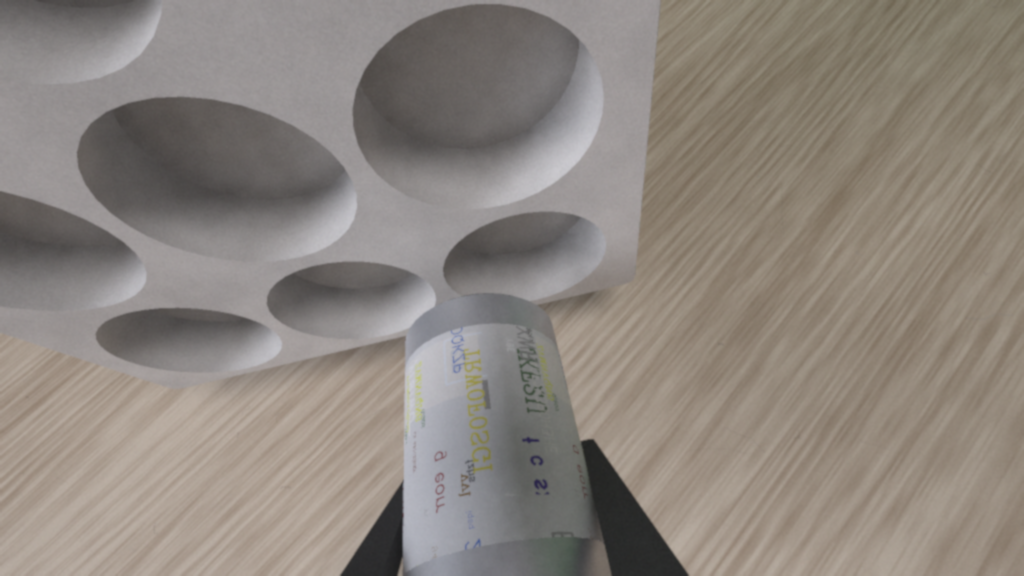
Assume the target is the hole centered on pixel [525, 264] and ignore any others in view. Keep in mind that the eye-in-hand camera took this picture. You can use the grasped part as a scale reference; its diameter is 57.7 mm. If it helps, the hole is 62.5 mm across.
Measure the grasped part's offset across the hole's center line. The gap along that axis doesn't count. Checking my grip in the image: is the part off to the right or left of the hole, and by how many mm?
Left, 22.1 mm

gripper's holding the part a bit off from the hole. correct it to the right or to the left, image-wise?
to the right

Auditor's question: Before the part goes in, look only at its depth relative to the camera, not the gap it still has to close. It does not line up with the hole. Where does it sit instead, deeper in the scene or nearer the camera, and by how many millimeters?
Deeper in the scene, 18.3 mm

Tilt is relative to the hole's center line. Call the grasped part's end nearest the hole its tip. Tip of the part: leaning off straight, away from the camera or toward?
Away

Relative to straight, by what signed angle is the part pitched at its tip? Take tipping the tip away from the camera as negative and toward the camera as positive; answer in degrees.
-10.9°

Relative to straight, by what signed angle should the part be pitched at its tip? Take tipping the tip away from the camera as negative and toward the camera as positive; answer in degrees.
+10.9°
